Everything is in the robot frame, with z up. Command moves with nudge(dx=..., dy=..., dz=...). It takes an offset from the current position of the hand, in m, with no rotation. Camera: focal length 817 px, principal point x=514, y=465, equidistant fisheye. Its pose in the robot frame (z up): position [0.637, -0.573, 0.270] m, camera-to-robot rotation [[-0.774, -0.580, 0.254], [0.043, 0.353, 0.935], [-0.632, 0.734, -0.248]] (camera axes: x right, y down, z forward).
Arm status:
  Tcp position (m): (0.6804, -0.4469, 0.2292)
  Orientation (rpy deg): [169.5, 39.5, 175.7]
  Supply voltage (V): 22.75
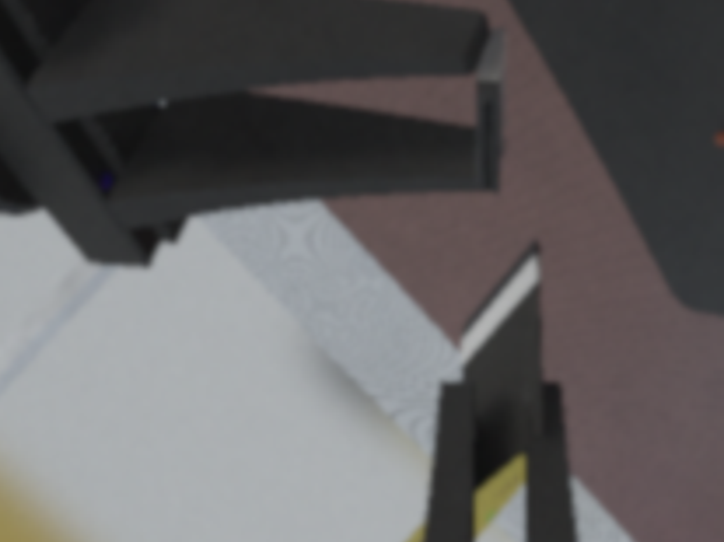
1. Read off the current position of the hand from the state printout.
(0.6804, -0.4469, 0.2292)
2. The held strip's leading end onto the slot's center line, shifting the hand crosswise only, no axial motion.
nudge(dx=0.0040, dy=0.0047, dz=0.0030)
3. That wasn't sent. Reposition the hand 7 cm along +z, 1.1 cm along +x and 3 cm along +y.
nudge(dx=0.0110, dy=0.0300, dz=0.0700)
